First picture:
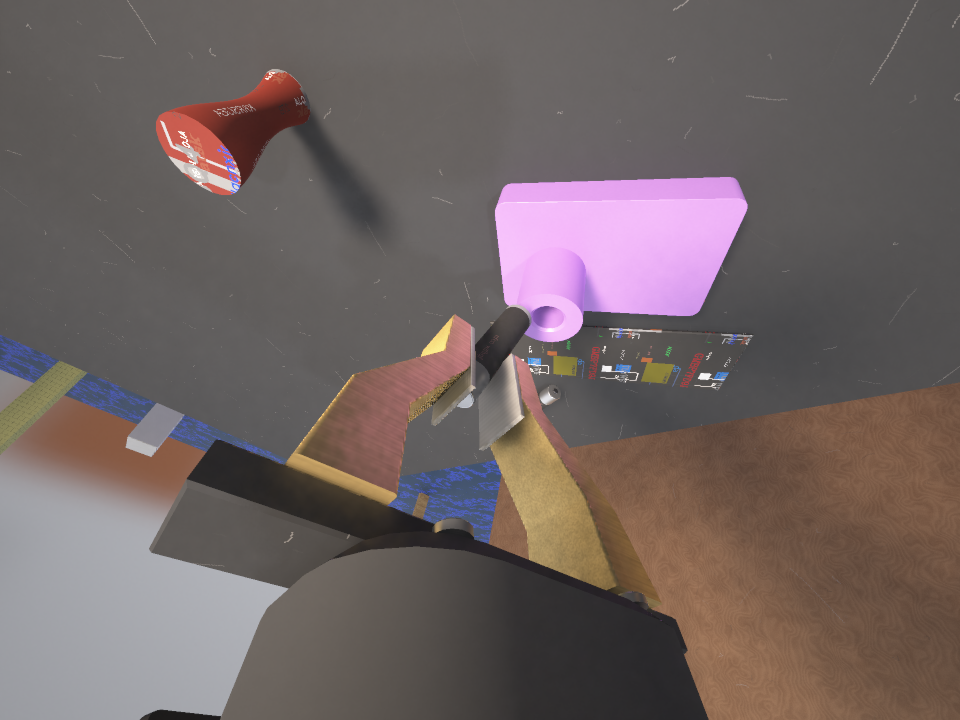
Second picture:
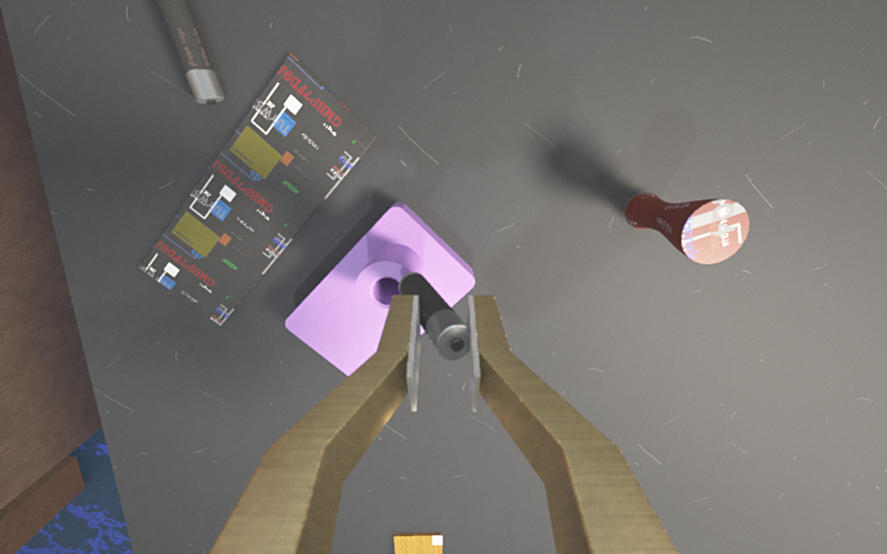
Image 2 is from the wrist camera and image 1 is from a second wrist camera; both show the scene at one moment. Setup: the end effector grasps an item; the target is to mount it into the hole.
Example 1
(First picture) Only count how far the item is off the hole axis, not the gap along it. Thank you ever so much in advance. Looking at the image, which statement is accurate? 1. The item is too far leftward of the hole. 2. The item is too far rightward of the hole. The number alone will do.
1
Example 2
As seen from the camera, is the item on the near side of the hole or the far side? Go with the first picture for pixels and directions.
near
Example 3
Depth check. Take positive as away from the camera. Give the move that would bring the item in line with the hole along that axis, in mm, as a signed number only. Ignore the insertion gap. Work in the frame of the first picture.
+2.5
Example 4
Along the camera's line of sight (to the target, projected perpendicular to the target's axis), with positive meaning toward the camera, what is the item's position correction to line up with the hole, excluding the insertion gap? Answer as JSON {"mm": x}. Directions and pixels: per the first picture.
{"mm": -2.5}
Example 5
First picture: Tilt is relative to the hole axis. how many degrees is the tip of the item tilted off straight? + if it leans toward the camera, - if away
-12.3°
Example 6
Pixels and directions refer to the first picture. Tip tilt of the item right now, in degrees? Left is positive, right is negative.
-15.2°
